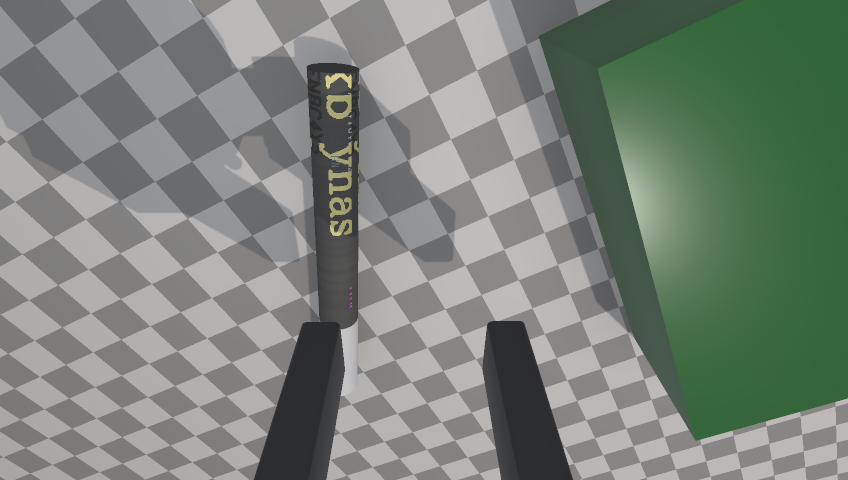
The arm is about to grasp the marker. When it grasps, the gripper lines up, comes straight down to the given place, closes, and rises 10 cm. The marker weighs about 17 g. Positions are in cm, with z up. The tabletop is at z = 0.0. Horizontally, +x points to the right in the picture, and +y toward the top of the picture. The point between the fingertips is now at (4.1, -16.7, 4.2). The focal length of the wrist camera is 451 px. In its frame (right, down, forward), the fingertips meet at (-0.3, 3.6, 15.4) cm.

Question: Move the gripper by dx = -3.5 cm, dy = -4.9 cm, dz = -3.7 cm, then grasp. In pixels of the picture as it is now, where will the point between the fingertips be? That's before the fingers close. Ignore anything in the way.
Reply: (341, 366)

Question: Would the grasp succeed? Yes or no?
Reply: Yes

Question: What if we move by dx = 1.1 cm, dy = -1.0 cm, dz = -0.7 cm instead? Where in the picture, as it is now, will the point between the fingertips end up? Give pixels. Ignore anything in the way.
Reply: (444, 350)

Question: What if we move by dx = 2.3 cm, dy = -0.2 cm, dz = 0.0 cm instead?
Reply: (480, 347)

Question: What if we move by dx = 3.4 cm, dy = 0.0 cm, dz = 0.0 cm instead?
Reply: (512, 343)

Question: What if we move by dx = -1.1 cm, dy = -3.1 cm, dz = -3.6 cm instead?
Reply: (389, 337)

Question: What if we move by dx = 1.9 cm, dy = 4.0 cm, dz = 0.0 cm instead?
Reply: (475, 246)
